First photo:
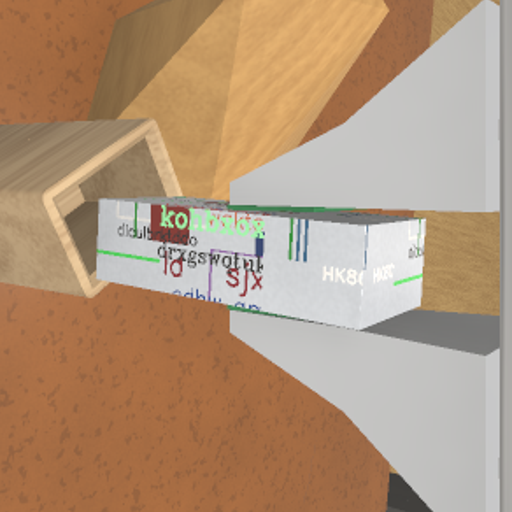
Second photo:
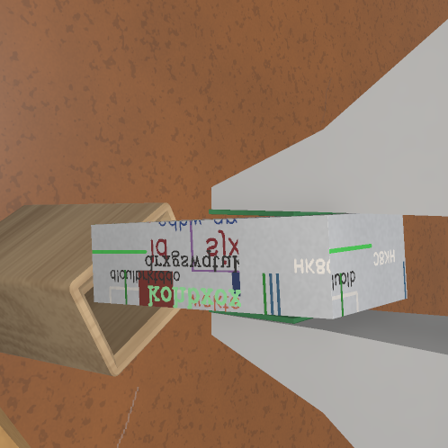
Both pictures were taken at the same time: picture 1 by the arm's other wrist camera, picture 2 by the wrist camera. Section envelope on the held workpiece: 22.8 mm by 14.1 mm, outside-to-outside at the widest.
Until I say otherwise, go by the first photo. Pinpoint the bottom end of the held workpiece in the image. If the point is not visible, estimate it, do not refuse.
(142, 234)
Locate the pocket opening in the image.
(124, 204)
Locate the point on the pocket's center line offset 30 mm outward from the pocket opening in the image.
(256, 211)
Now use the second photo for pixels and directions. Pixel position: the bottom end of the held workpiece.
(138, 258)
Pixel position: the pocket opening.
(143, 285)
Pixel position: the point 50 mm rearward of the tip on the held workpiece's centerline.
(368, 260)
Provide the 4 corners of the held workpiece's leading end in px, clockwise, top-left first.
(90, 224), (177, 220), (180, 288), (93, 302)
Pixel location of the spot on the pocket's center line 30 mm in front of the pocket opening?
(266, 296)
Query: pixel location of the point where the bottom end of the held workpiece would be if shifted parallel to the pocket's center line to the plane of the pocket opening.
(132, 258)
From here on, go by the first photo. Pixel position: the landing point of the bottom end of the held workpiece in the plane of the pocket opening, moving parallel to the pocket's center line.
(135, 234)
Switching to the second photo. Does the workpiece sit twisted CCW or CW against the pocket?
It sits twisted 30° CW.
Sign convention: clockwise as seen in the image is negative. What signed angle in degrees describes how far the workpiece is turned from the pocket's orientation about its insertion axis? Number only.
-30
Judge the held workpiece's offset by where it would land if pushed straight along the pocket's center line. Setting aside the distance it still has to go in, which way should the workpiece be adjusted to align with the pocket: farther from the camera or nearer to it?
Farther
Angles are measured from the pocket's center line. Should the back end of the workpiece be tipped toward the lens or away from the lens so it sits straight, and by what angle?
Away from the lens, 2°
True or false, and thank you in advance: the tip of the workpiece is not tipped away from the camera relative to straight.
False
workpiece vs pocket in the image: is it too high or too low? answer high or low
high
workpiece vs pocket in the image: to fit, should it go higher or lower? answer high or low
low
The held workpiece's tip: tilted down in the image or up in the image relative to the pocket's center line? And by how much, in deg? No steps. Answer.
down, 2 degrees
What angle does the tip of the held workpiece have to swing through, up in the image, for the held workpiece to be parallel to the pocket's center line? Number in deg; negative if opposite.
2
